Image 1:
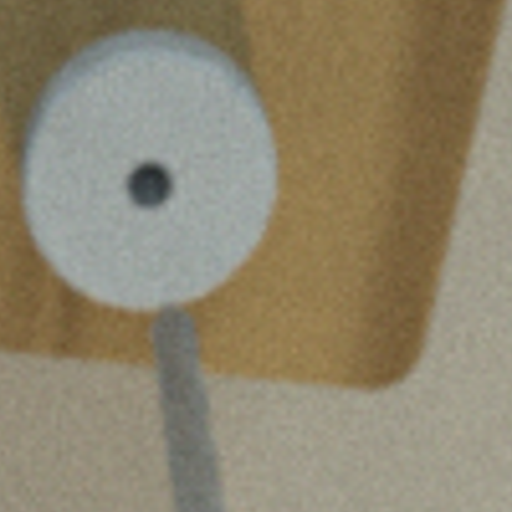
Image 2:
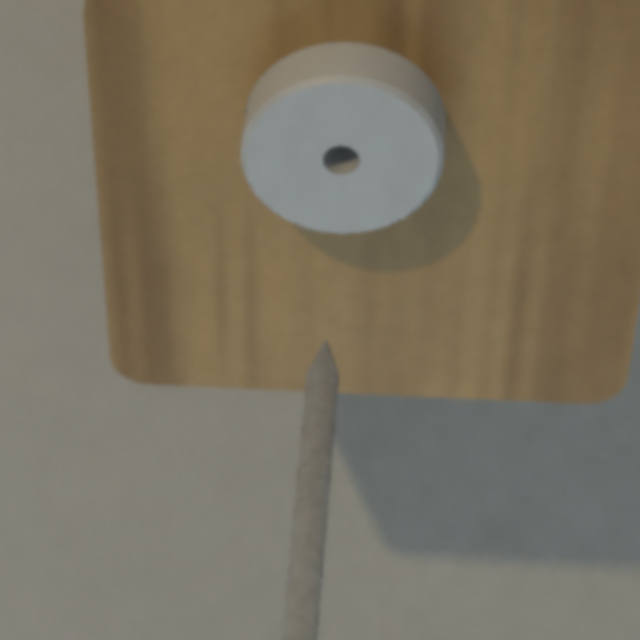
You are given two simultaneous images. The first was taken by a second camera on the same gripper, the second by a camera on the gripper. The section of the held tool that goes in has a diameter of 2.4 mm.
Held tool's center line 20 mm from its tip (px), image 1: (193, 466)
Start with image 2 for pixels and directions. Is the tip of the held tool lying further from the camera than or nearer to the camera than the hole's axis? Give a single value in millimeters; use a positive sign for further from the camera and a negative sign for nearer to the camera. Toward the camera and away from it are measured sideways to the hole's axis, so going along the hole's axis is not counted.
0
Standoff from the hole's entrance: 20 mm
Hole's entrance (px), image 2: (341, 160)
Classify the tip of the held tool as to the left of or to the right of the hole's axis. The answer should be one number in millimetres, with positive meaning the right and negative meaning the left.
0
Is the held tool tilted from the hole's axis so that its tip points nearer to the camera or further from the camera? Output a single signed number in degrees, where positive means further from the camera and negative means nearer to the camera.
1
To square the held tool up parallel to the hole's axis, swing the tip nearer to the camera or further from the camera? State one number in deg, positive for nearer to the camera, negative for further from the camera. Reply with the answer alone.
1
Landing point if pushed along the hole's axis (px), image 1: (149, 184)
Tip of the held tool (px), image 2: (325, 342)
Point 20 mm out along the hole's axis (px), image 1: (168, 303)
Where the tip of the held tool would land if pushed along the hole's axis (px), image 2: (341, 161)
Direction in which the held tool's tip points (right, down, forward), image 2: [0.14, -0.74, 0.66]
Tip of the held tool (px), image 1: (169, 304)
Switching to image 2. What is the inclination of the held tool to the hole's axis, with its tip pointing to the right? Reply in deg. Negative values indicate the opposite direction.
0
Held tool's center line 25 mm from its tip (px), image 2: (302, 601)
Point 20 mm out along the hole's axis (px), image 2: (325, 338)
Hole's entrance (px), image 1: (149, 185)
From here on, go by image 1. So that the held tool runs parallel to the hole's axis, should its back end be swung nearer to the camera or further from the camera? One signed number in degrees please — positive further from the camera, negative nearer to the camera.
-1
